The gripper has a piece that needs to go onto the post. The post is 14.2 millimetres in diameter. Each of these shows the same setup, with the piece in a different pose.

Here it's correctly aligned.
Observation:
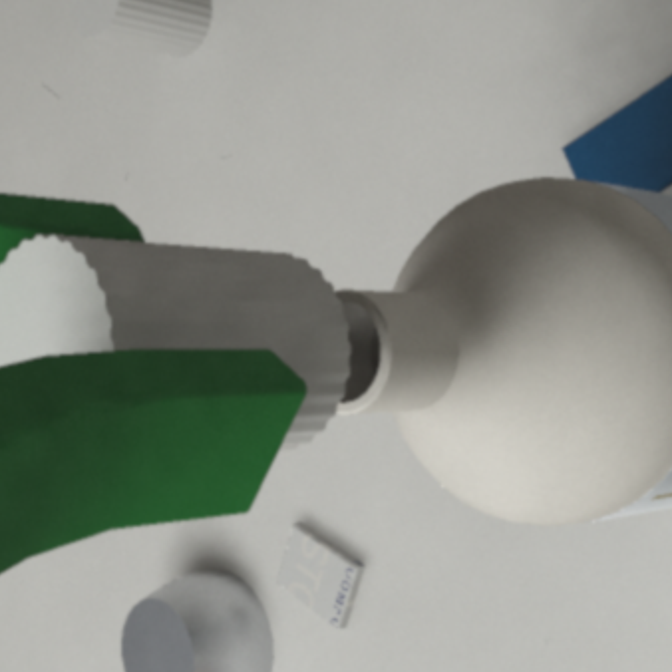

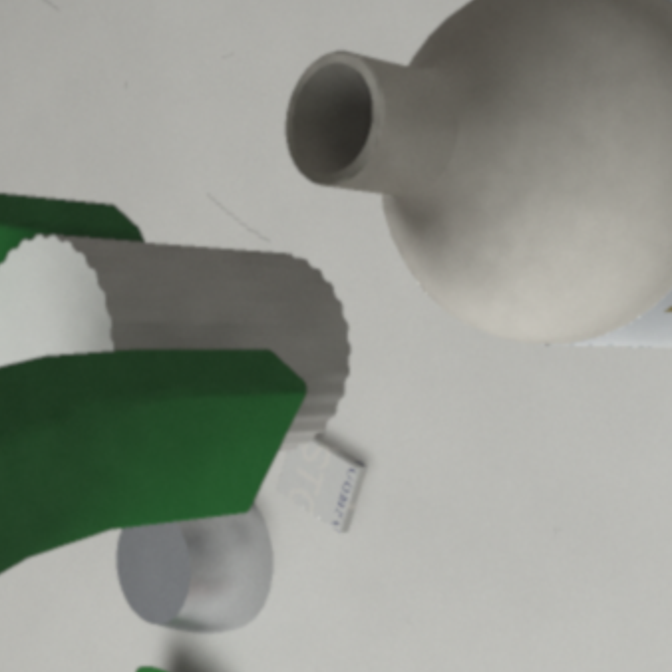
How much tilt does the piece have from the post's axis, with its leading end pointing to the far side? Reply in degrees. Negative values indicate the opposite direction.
+1
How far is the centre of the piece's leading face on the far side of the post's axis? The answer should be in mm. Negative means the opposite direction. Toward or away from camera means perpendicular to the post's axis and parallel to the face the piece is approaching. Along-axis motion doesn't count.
+3
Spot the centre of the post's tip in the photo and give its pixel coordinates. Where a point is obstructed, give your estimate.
(331, 118)
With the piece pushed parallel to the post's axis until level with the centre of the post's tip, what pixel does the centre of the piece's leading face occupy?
(289, 352)

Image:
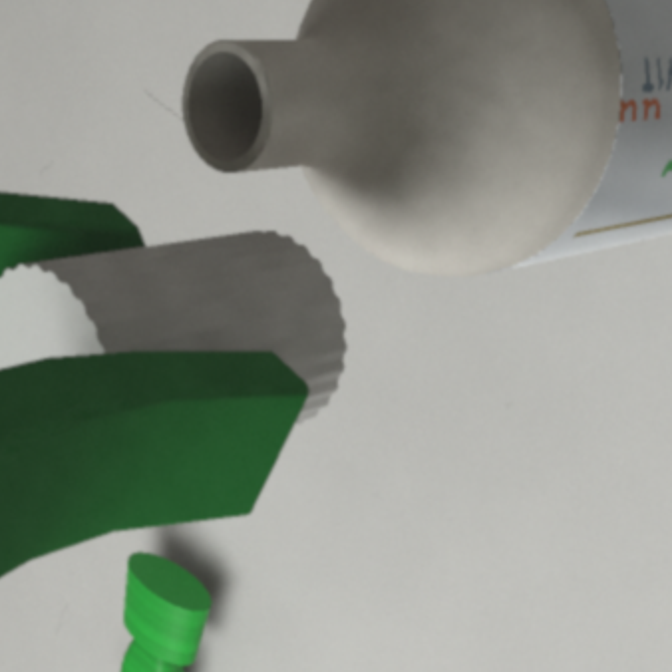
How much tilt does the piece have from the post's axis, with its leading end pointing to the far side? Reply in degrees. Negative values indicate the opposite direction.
0
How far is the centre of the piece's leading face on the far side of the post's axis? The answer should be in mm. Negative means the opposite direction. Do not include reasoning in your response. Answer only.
-3
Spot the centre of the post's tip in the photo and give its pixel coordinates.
(224, 107)
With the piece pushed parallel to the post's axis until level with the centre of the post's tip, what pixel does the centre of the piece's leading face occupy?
(272, 328)

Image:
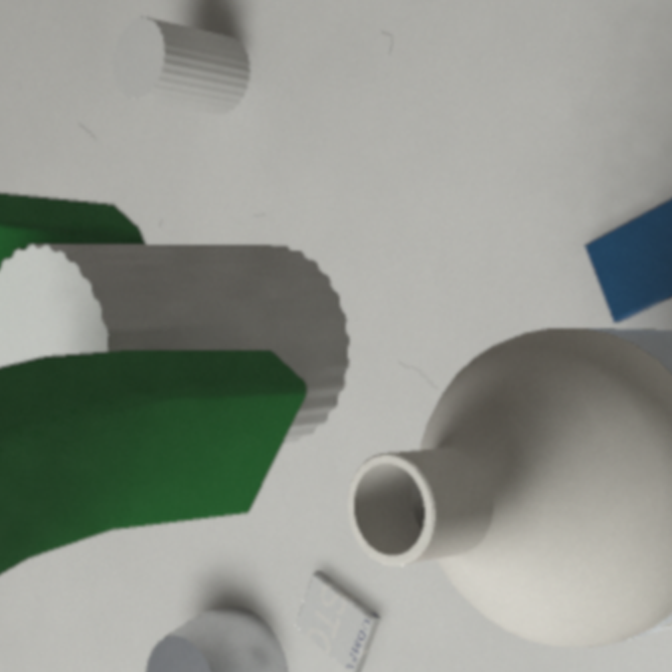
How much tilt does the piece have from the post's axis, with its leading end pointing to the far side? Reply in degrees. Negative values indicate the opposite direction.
-1
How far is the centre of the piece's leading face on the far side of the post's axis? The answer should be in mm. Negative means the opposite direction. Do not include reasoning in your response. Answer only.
-8
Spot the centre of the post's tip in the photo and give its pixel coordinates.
(388, 509)
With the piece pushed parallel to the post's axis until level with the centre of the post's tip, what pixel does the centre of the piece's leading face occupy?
(429, 345)

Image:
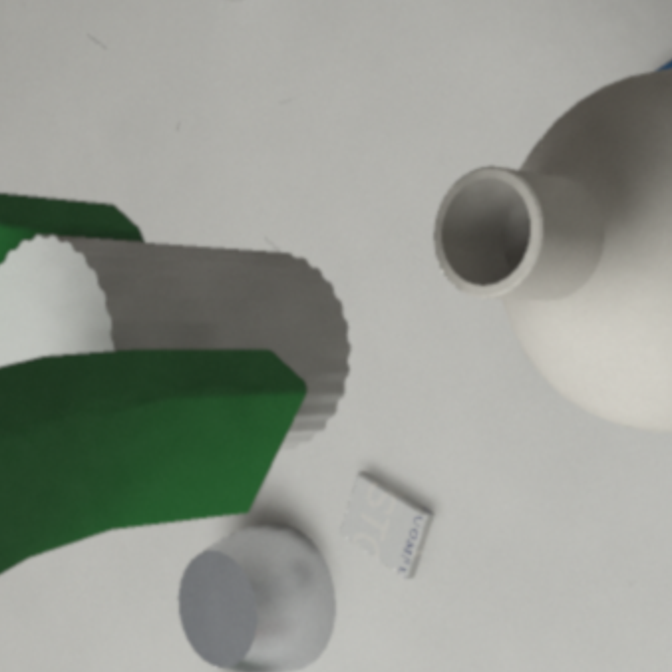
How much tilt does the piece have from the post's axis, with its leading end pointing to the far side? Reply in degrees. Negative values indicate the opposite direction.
0
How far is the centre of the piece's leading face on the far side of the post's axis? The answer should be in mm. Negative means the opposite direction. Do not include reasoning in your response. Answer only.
+15
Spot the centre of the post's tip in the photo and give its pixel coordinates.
(484, 232)
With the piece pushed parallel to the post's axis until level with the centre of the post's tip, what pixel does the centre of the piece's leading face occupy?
(374, 351)
